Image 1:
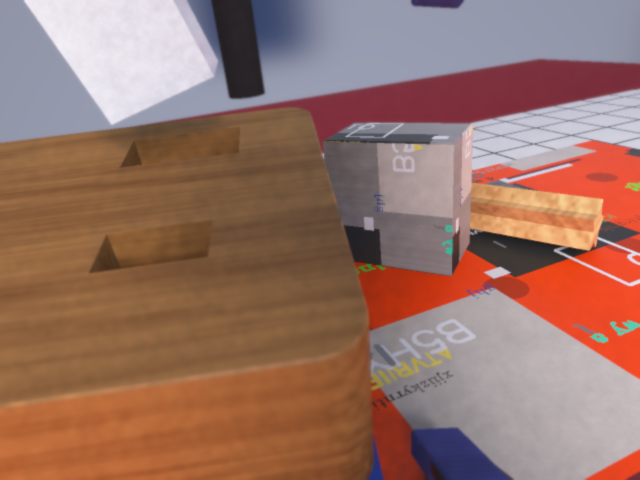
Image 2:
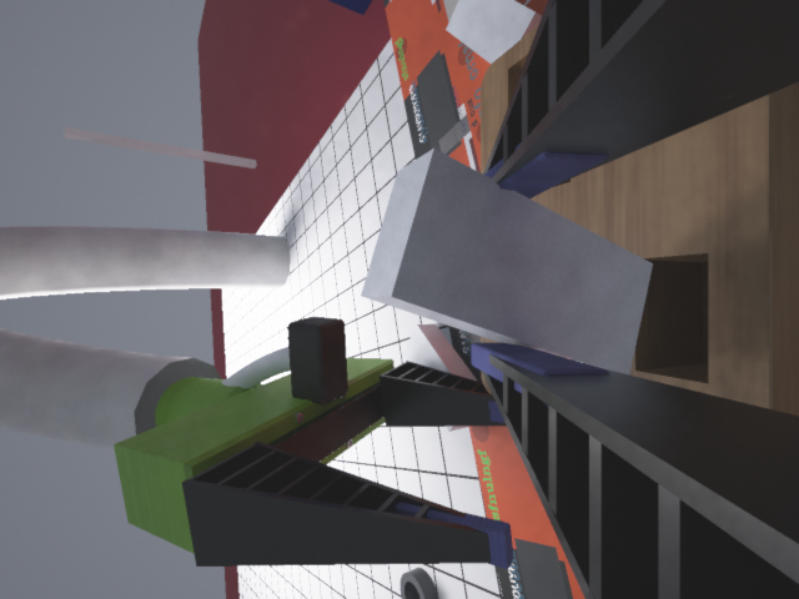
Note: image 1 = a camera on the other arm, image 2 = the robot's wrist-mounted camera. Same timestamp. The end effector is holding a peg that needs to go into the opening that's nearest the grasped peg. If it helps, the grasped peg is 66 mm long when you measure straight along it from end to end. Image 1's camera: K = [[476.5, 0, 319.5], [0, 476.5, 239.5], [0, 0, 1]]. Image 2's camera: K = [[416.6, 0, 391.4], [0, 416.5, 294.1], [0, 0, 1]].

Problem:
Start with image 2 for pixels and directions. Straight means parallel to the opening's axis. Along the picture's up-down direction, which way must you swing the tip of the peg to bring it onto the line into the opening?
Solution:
Upward

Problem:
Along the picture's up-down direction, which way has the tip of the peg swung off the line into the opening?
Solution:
Downward

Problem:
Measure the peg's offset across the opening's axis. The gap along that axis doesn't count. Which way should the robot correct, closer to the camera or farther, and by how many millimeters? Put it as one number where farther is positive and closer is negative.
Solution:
-3.8 mm

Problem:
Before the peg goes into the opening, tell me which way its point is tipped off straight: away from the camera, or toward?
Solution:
Away

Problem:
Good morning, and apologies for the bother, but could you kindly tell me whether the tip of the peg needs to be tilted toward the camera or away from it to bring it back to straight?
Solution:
Toward
